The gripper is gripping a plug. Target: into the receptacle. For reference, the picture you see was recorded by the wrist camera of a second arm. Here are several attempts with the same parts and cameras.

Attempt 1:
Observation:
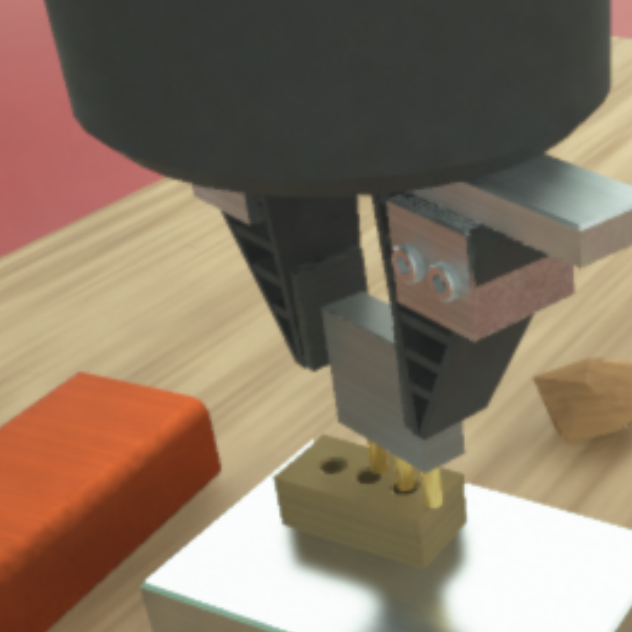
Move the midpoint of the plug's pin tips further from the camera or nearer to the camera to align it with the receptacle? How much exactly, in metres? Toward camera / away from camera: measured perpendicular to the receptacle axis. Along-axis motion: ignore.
Further, 0.0056 m
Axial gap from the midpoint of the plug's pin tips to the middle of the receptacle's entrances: 0.0004 m

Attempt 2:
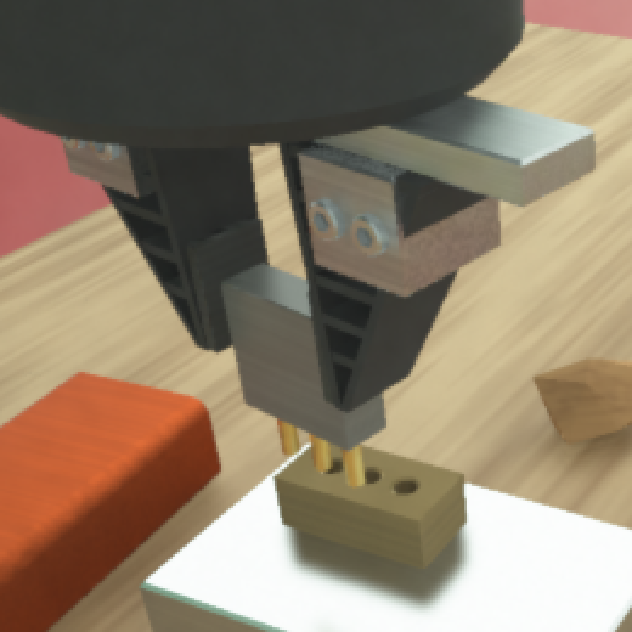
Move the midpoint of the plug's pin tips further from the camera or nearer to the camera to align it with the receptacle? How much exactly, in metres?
Further, 0.0089 m
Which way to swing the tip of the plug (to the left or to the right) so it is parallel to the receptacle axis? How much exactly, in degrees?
0 degrees
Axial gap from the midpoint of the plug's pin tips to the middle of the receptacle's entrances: 0.0097 m

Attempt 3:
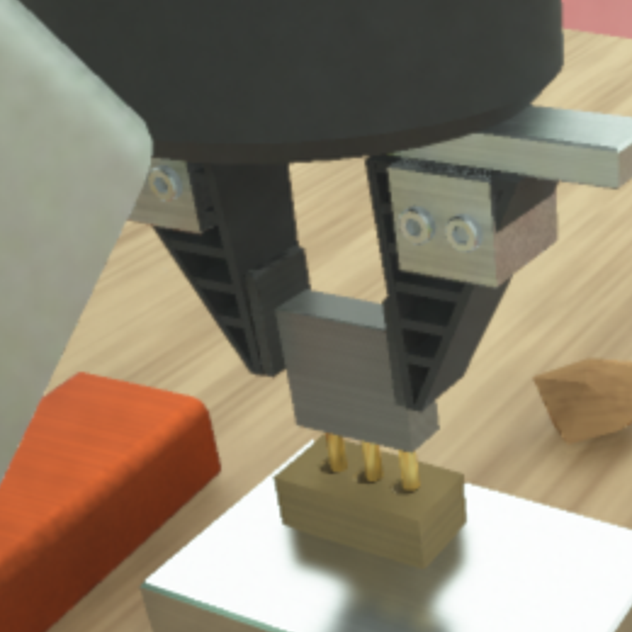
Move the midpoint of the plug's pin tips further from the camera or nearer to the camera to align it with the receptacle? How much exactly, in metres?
Further, 0.0015 m
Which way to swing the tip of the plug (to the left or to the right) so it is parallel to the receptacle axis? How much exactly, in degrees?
0 degrees
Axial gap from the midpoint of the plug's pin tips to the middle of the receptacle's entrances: 0.0006 m

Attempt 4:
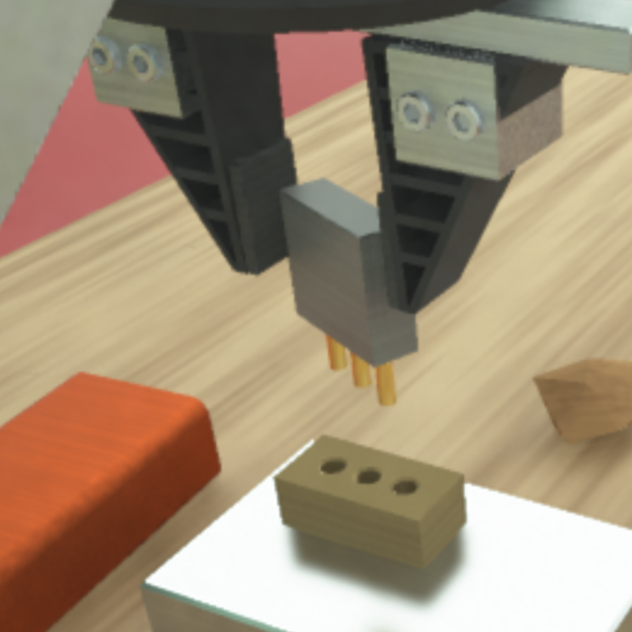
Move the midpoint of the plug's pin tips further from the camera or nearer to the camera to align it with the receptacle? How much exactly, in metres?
Nearer, 0.0016 m
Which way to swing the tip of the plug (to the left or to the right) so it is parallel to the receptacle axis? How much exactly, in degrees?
Right, 1 degree
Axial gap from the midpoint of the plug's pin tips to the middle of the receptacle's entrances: 0.0191 m
